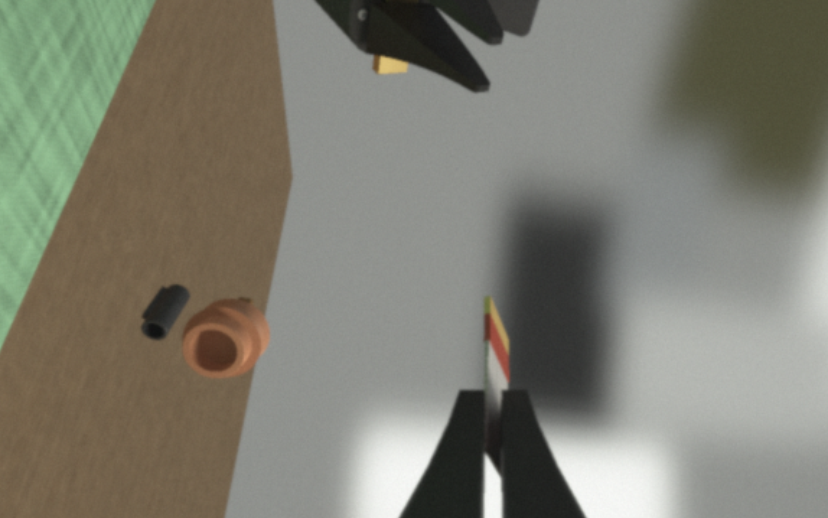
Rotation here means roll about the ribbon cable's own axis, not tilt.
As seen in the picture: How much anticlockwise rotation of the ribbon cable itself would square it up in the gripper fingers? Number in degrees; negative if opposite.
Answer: -16
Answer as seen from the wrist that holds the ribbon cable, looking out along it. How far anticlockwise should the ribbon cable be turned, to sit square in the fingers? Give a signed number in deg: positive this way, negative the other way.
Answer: -16
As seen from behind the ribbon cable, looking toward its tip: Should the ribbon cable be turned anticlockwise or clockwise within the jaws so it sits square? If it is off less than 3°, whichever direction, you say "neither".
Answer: Clockwise
